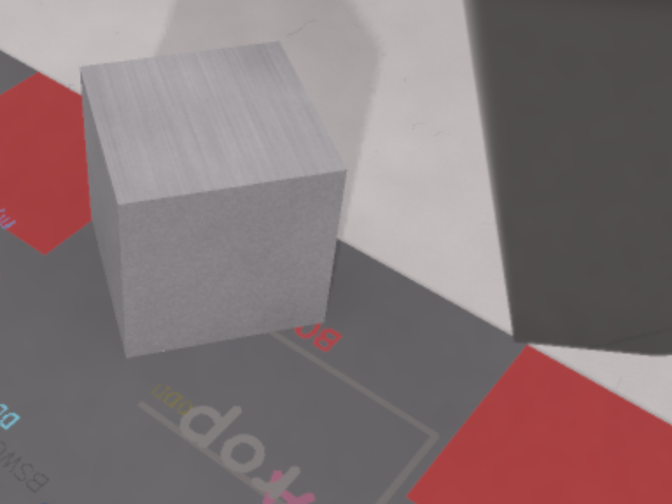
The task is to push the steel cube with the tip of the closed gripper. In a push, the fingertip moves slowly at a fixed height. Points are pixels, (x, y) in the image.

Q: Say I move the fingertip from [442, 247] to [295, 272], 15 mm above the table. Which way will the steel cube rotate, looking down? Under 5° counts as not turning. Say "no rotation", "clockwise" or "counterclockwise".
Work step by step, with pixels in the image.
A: In the image, it goes mostly left.
The center of mass is at [204, 196]. Projected to the push's height, it's at [203, 226].
The push's line passes below the center of mass.
Pushing left, below the center of mass, turns it clockwise.
Answer: clockwise
